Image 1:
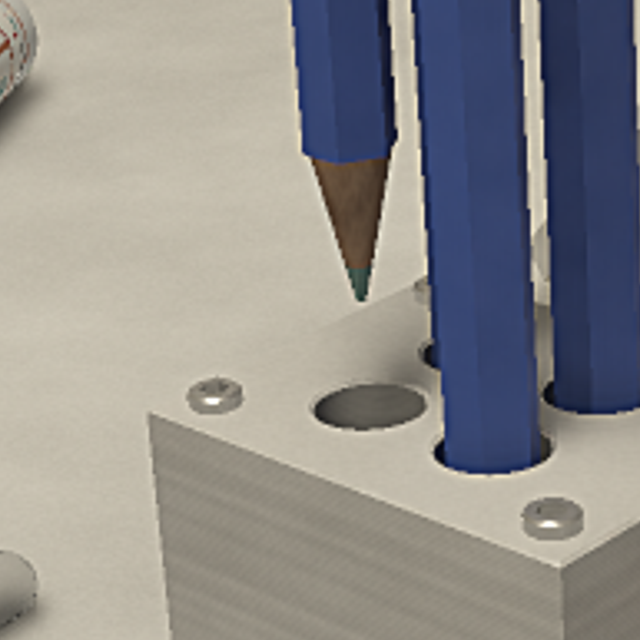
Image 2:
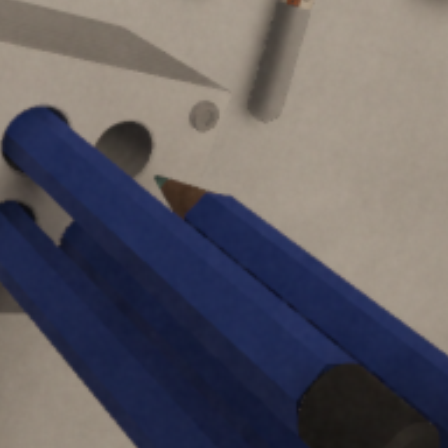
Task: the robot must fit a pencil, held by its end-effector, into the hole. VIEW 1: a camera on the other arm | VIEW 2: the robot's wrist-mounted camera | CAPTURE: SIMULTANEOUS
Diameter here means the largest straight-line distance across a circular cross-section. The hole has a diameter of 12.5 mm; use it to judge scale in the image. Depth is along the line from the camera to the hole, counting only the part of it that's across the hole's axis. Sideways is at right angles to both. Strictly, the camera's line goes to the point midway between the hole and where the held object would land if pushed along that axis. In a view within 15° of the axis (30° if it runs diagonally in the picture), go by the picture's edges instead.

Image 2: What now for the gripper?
It's lined up and straight, so guide it straight in.

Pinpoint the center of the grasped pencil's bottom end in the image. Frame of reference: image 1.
(361, 300)

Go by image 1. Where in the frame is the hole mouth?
(369, 403)

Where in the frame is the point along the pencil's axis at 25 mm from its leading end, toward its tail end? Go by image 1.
(345, 79)

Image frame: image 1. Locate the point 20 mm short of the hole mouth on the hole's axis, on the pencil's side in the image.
(357, 234)

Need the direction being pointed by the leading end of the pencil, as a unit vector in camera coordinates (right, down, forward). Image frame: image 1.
[0.10, 0.92, 0.37]

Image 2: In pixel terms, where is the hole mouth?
(123, 153)

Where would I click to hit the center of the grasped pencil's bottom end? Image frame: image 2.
(156, 177)

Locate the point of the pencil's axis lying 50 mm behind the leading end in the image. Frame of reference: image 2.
(332, 316)

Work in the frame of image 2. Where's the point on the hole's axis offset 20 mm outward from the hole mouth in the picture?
(178, 197)

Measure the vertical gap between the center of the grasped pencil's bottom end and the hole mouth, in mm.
12.5 mm

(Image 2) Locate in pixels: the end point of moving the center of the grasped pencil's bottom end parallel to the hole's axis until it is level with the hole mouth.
(123, 151)

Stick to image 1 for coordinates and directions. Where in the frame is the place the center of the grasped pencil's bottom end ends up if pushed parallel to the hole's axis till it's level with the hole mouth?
(368, 405)
